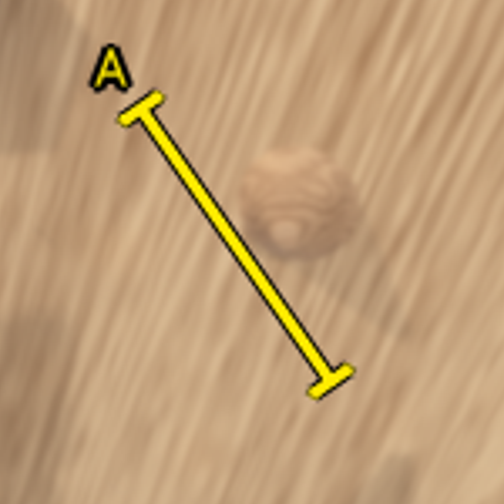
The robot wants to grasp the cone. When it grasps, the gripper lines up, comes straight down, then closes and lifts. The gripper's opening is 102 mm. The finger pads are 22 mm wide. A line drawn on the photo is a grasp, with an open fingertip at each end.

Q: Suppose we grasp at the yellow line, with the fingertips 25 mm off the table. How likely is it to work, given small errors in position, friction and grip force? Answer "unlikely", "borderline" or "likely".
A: unlikely
